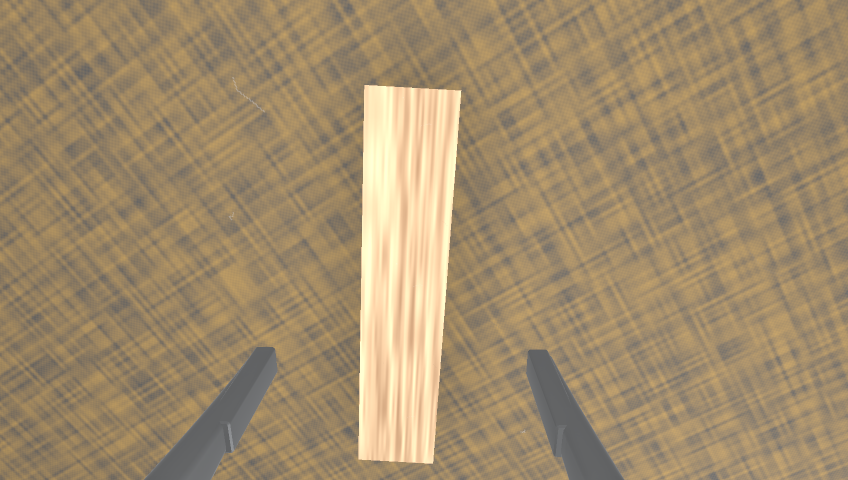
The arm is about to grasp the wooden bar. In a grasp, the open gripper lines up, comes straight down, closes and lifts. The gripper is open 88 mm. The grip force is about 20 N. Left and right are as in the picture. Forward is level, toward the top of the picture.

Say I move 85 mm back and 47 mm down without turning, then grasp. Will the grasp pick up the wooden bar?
No.

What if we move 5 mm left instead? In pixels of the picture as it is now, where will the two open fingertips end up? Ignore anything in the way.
(263, 359) and (513, 361)

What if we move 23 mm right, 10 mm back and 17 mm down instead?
(351, 359) and (575, 361)

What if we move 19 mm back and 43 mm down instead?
(310, 344) and (505, 346)

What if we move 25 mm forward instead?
(269, 294) and (531, 296)
